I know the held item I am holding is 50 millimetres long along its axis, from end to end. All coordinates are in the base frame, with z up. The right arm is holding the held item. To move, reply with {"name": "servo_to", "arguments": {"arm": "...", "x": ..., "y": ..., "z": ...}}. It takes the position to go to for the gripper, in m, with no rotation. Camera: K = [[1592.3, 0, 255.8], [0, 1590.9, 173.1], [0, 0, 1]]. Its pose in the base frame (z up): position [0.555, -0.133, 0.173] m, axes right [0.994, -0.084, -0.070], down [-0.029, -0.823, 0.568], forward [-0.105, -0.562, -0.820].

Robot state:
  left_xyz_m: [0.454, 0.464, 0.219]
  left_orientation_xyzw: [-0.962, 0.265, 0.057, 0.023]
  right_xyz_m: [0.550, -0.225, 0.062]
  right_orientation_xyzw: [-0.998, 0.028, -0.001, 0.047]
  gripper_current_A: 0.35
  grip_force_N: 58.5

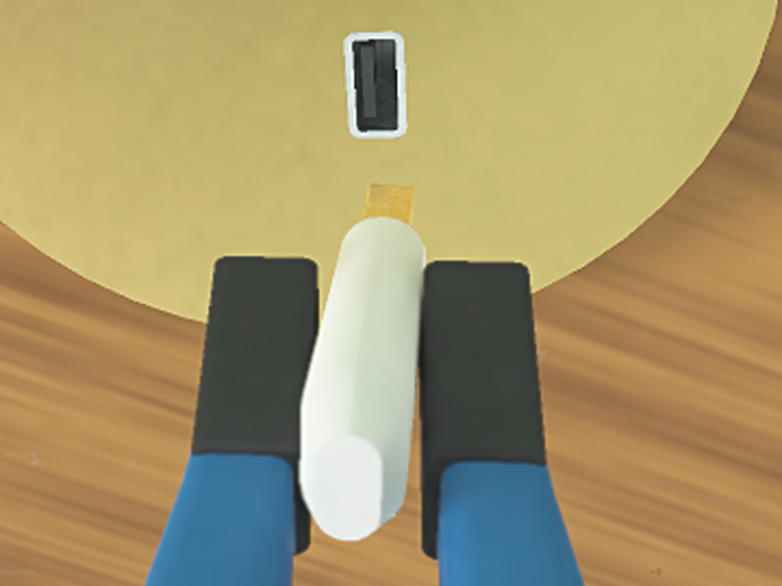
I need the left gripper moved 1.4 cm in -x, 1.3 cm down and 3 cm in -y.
{"name": "servo_to", "arguments": {"arm": "left", "x": 0.440, "y": 0.434, "z": 0.206}}
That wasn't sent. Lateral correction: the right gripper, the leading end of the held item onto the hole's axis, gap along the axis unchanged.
{"name": "servo_to", "arguments": {"arm": "right", "x": 0.548, "y": -0.224, "z": 0.062}}
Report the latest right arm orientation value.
[-0.998, 0.028, -0.001, 0.047]
